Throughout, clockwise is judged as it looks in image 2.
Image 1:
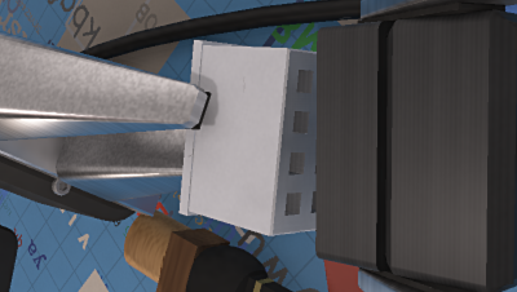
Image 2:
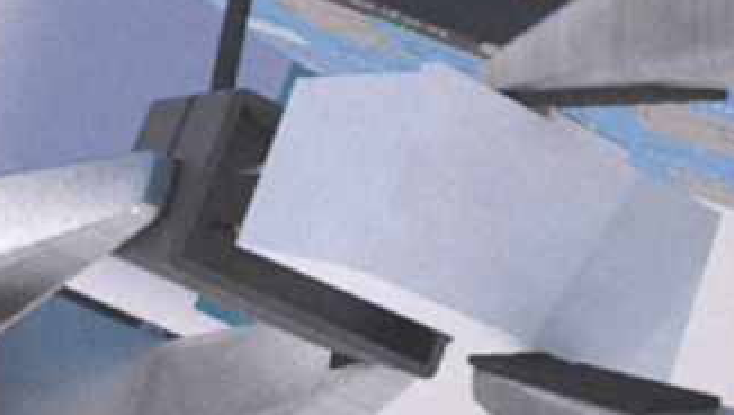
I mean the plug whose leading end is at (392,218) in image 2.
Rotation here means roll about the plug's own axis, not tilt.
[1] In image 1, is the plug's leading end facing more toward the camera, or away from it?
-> Toward
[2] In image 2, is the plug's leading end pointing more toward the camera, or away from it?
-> Away
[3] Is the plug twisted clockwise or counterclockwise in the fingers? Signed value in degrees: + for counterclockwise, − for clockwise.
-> -21
